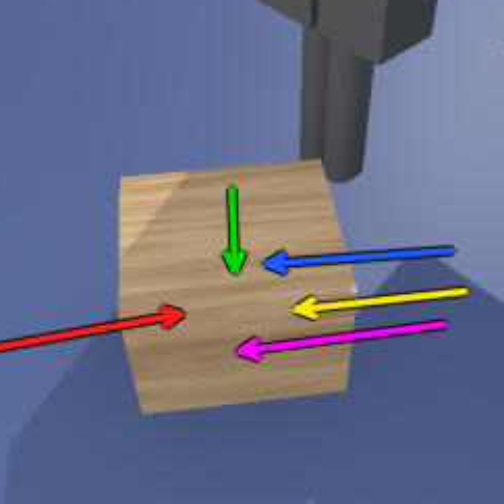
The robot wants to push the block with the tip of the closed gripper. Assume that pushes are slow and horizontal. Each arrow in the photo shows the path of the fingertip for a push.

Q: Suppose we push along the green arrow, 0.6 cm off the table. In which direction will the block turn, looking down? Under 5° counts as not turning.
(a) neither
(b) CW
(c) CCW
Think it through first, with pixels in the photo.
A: The push goes from [231, 189] to [235, 270].
In the photo, it goes mostly down.
The center of mass is at [233, 284]. Projected to the push's height, it's at [235, 314].
The push's line passes through the center of mass.
Pushing down, through the center of mass, slides it with almost no turn.
Answer: a
